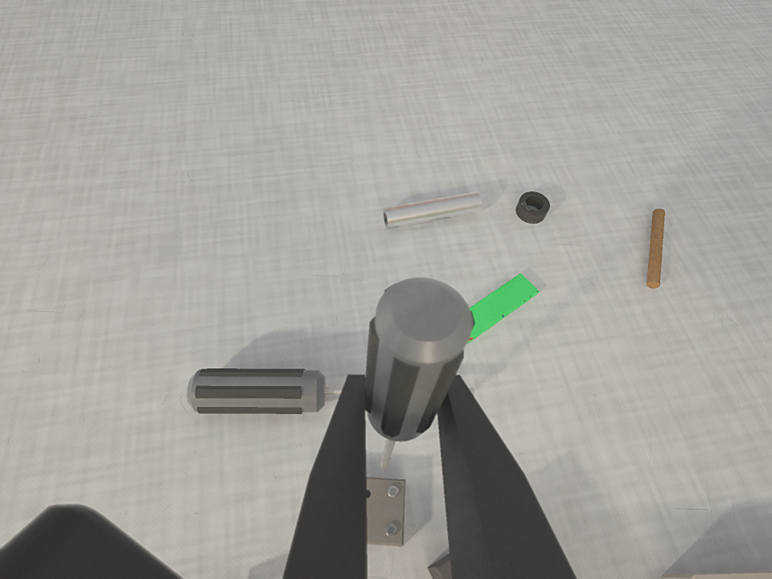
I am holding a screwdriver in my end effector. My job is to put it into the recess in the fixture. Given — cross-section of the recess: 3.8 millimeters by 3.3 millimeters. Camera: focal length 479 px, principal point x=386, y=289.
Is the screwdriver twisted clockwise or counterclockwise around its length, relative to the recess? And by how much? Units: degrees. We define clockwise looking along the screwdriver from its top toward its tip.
Unclear from this view: probably between 7° clockwise and 22° counterclockwise. A closer look or another angle would help.
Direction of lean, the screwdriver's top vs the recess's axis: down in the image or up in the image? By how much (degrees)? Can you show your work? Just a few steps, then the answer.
Tip at x=384, y=465
50 mm back along its center line: x=393, y=432
If it were straight, that would be at x=390, y=438
The difference has a component of 6.0 px up in the image
At about 2.94 px/mm, that's 6.0 / 2.94 = 2.0 mm
Its top leans asin(2.0 / 50) = 2° that way, so its tip points down in the image
Final answer: Up, 2°
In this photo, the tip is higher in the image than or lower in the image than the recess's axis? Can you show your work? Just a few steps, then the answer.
Tip at x=384, y=465, recess at x=366, y=493
Gap along the axis ≈ 7.3 mm
Pushed straight in, it lands at x=383, y=468
Its miss has a component of 25.7 px up in the image
Scale that way ≈ 2.41 px/mm
Offset = 25.7 / 2.41 = 10.7 mm
Final answer: Higher
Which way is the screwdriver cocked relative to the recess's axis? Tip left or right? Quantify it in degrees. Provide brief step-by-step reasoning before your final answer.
Tip at x=384, y=465
50 mm back along its center line: x=393, y=432
If it were straight, that would be at x=390, y=438
The difference has a component of 2.4 px right
At about 2.89 px/mm, that's 2.4 / 2.89 = 0.8 mm
Its top leans asin(0.8 / 50) = 1° that way, so its tip points left
Final answer: Left, 1°
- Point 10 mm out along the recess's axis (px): x=367, y=490
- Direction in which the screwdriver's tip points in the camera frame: [-0.07, 0.54, 0.84]
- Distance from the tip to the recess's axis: 12.8 mm
